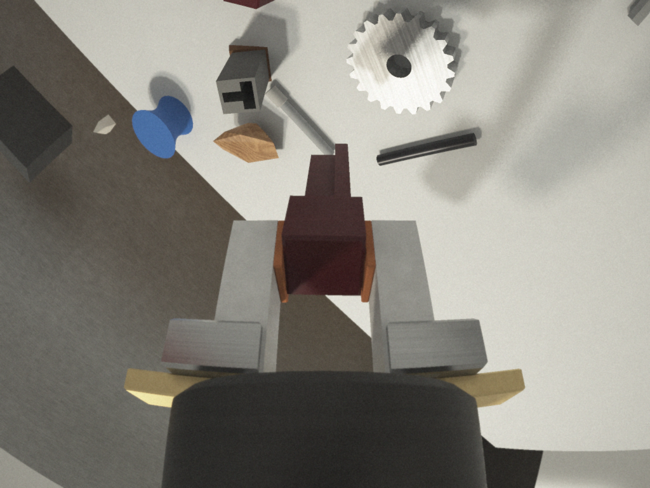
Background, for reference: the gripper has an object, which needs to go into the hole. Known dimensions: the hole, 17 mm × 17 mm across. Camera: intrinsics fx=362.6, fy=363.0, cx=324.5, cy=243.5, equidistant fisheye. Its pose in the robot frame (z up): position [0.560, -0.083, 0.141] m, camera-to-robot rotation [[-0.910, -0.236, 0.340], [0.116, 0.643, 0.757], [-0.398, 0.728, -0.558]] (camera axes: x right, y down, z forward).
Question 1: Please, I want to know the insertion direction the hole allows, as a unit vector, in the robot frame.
[0.40, -0.04, -0.92]

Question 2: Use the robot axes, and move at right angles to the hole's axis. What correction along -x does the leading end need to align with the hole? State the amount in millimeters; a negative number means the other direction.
-42.0

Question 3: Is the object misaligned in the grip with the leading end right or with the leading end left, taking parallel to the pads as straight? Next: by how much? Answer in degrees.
Right, 1.7 degrees

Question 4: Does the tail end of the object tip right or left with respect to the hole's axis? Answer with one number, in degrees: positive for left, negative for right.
+4.7

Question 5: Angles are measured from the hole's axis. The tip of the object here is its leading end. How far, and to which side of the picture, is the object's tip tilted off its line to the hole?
4.7° to the right

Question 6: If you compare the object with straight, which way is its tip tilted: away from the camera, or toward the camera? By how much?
Away from the camera, 13.1 degrees

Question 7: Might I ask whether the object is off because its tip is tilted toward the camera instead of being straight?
No

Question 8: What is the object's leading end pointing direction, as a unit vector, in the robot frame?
[0.39, 0.20, -0.90]
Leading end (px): [329, 159]
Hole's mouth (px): [238, 96]
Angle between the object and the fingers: 13.9 degrees
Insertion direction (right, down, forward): [0.00, -0.79, 0.62]
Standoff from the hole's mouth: 42.8 mm
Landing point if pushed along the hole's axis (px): [328, 110]
